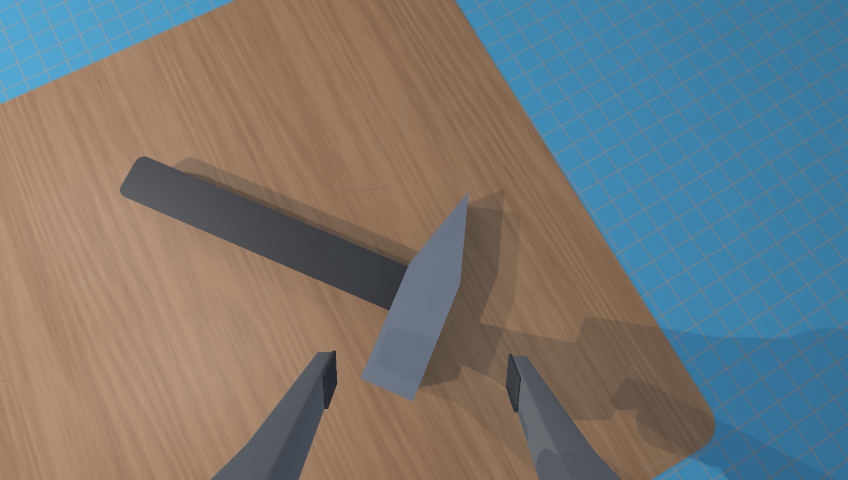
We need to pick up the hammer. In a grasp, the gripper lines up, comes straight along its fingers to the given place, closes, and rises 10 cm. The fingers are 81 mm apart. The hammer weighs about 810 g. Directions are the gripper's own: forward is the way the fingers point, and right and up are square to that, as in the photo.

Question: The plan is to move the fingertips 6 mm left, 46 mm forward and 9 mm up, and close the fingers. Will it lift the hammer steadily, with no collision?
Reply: No

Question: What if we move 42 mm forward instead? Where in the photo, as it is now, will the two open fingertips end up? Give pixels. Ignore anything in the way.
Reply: [353, 324] and [492, 327]

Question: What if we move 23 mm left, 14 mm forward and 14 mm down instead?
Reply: [299, 372] and [454, 375]

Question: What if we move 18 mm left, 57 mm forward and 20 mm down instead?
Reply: [330, 340] and [457, 343]
